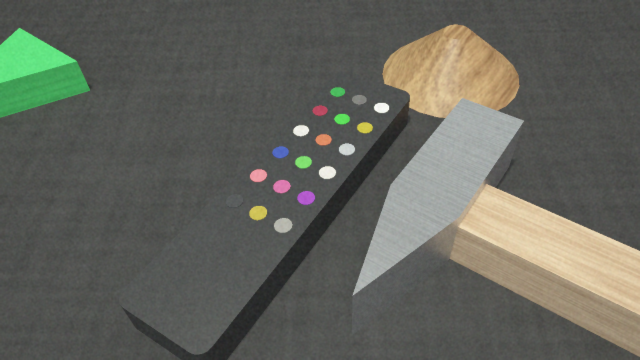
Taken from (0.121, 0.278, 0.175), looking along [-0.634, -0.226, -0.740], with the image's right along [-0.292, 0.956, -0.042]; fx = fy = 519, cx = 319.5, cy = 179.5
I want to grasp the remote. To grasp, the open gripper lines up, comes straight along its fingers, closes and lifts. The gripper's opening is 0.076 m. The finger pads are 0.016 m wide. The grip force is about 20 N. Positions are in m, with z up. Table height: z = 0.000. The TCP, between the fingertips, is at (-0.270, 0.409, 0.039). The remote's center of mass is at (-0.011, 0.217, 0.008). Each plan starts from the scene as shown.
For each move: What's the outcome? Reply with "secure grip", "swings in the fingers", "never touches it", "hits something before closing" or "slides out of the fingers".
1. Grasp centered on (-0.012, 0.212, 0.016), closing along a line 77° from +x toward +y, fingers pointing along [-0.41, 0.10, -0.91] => secure grip
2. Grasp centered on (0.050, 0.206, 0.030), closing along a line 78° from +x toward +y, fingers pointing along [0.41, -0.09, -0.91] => never touches it
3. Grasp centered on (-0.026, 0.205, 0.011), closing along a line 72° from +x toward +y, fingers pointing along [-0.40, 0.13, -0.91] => secure grip
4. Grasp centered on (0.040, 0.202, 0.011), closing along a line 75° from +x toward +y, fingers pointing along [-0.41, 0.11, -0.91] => secure grip
